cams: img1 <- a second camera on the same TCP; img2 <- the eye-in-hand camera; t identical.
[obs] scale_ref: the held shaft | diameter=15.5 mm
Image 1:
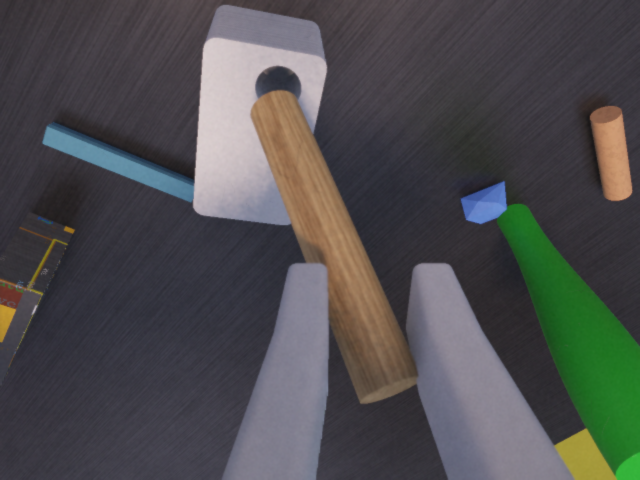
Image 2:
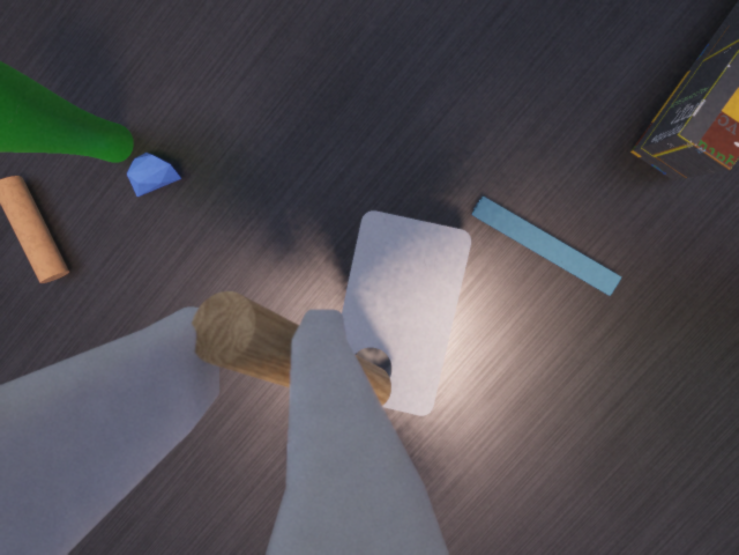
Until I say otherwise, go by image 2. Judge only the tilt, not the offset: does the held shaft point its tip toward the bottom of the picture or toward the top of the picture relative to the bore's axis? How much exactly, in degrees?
22 degrees down
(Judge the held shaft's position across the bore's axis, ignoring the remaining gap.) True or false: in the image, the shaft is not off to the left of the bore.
True
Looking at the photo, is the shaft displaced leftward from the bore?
No
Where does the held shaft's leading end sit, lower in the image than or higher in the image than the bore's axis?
lower
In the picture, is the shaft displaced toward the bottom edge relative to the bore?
Yes
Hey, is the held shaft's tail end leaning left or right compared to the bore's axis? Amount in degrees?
16 degrees left
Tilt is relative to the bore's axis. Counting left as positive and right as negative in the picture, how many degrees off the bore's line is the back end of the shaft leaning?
16°
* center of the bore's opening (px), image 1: (278, 88)
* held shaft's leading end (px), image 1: (274, 109)
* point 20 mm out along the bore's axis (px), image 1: (278, 114)
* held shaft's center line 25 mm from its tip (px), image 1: (300, 171)
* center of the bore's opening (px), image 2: (370, 368)
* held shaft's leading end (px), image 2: (370, 388)
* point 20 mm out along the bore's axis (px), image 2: (367, 381)
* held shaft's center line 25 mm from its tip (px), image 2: (342, 376)
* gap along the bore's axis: 21 mm
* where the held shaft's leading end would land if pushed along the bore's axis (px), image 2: (373, 373)
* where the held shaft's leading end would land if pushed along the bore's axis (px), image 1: (274, 83)
